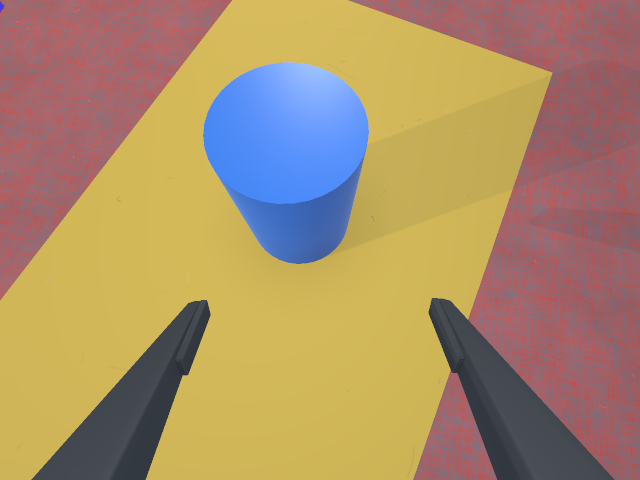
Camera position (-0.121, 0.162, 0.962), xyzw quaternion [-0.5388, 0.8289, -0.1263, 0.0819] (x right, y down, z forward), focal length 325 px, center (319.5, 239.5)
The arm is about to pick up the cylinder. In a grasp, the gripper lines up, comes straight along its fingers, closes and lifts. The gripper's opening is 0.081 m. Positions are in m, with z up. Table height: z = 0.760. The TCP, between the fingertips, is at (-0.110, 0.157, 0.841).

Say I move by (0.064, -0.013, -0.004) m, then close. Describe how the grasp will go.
It's held firmly, and lifts cleanly.

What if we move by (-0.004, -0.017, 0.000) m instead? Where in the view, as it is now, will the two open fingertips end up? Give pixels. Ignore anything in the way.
(258, 298) and (476, 296)
